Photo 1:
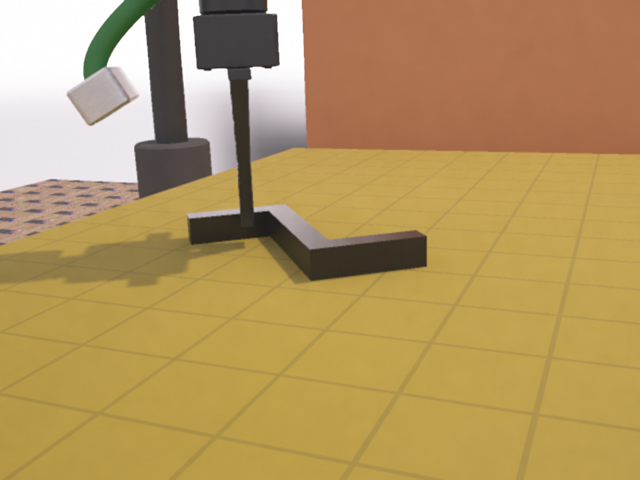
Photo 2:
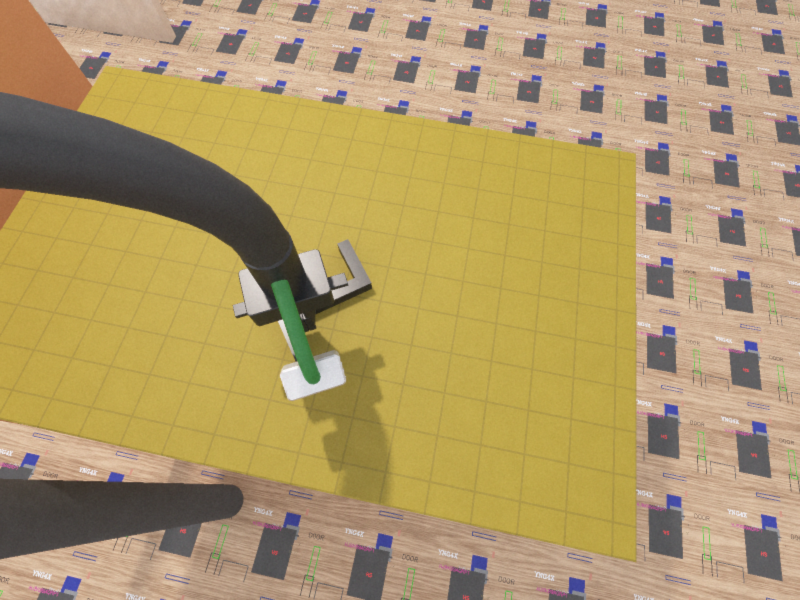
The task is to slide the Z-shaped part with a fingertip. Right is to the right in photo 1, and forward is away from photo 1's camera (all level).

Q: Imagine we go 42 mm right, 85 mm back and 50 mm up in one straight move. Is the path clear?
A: Yes.
